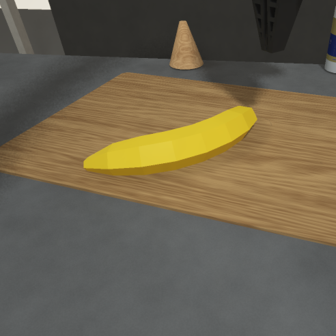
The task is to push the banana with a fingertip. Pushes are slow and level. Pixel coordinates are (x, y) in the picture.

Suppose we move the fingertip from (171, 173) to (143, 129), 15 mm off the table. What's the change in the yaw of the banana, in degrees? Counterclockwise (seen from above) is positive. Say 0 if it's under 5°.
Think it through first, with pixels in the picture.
In the picture, it goes mostly up.
The center of mass is at (192, 140).
The push's line passes left of the center of mass.
Pushing up, left of the center of mass, turns it clockwise.
Answer: -43
